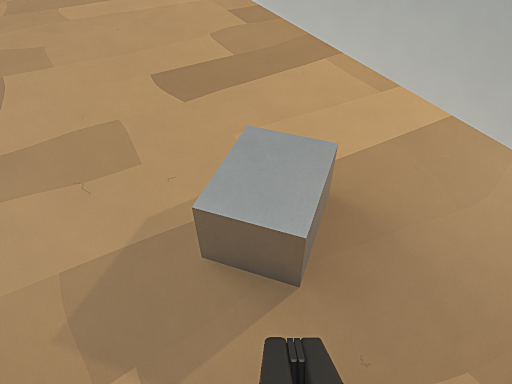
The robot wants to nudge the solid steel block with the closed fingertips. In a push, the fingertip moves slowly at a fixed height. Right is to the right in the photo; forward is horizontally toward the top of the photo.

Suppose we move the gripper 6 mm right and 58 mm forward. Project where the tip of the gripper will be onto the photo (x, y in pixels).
(298, 227)

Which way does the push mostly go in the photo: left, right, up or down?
up

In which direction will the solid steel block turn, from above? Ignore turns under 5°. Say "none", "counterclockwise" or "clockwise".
counterclockwise

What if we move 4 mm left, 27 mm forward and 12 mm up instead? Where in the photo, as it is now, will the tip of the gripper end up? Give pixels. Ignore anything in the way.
(277, 274)

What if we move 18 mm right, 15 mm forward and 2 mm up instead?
(344, 321)

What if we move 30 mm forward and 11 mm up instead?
(288, 266)

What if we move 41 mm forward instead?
(285, 259)

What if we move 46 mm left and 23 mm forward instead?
(161, 303)
